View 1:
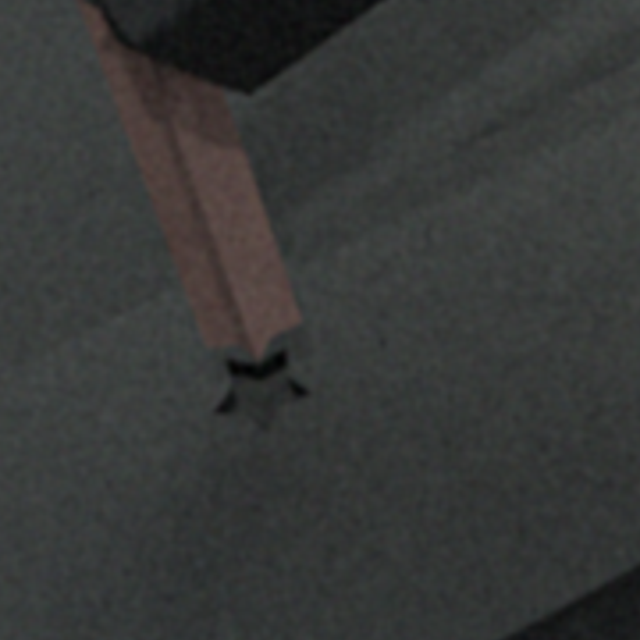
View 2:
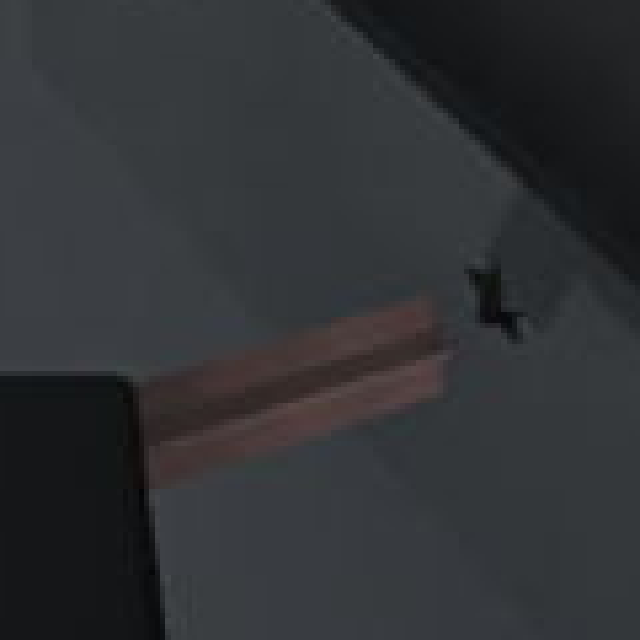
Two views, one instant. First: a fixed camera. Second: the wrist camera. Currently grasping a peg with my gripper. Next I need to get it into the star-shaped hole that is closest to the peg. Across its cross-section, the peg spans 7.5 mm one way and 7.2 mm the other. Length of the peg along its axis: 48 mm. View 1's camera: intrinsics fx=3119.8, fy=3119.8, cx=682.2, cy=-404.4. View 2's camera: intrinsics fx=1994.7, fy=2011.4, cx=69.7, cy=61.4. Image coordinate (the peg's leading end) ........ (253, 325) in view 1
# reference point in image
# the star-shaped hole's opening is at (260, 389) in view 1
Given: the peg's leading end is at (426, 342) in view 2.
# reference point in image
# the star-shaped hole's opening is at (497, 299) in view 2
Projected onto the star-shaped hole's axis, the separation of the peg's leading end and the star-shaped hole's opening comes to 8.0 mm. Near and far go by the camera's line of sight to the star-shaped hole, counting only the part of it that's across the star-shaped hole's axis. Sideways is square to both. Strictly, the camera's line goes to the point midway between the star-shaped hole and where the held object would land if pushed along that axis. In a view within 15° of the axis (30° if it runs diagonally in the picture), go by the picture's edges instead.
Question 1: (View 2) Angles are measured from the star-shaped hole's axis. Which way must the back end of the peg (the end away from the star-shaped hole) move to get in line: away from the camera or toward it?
Away from the camera
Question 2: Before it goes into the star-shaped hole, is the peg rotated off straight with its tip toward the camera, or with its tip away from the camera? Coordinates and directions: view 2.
It's rotated with its tip away from the camera.
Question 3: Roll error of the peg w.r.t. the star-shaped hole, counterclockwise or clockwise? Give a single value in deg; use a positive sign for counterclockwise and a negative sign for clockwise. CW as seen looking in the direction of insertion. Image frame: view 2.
2
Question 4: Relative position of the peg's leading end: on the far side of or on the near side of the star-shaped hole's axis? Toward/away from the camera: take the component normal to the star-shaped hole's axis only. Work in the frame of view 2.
near side
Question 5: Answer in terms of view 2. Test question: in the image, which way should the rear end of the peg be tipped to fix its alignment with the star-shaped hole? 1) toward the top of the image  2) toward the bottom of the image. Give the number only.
2
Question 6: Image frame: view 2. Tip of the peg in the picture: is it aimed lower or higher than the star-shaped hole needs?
lower
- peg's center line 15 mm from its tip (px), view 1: (206, 193)
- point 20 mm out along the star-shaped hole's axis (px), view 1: (221, 249)
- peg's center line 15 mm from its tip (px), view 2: (271, 391)
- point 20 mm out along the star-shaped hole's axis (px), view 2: (291, 399)
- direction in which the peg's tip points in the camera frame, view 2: [0.83, -0.16, 0.53]
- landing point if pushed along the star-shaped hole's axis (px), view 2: (506, 303)
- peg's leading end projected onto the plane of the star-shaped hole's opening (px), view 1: (268, 379)
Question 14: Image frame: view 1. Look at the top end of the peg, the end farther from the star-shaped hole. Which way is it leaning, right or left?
Left
